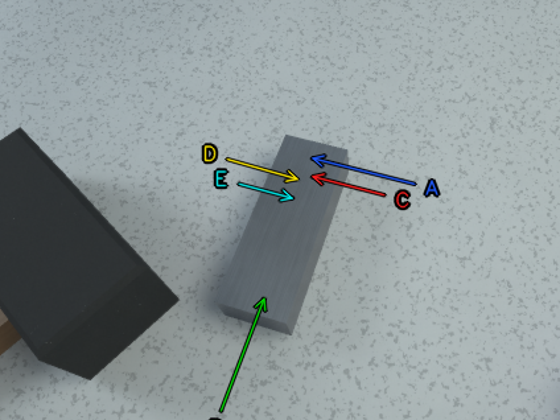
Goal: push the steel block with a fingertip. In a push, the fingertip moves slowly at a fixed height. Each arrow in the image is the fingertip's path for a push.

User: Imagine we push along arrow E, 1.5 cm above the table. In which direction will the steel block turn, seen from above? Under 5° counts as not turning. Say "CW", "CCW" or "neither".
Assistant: CW

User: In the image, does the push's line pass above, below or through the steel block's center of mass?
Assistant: Above it

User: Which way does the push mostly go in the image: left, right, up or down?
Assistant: right

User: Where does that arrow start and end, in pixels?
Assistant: From (238, 183) to (291, 198)
